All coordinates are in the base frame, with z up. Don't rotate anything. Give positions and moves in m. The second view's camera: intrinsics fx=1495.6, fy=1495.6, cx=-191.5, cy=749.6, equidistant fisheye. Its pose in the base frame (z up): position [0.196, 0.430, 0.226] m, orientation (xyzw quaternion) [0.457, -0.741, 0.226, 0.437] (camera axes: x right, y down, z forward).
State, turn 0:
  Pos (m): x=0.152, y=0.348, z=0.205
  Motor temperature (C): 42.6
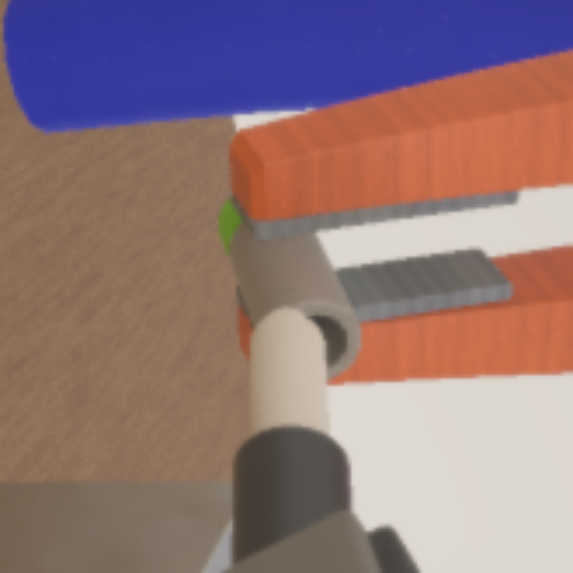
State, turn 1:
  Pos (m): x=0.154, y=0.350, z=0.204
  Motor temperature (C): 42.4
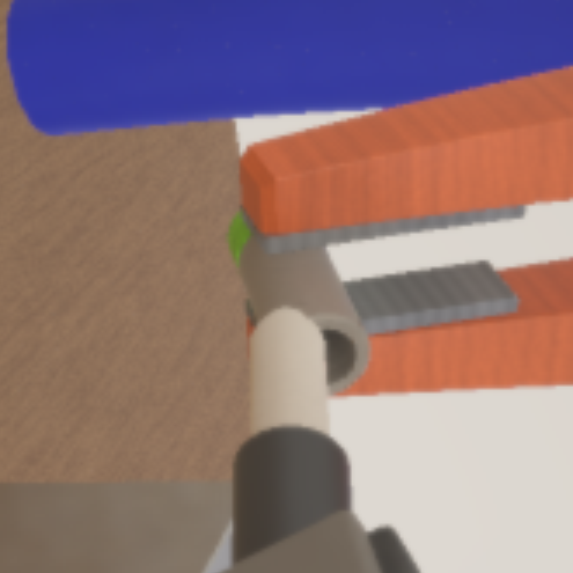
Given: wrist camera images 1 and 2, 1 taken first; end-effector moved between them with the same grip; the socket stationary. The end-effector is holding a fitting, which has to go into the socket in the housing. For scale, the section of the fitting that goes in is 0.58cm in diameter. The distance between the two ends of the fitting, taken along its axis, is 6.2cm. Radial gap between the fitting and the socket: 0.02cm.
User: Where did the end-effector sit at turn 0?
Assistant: x=0.152, y=0.348, z=0.205
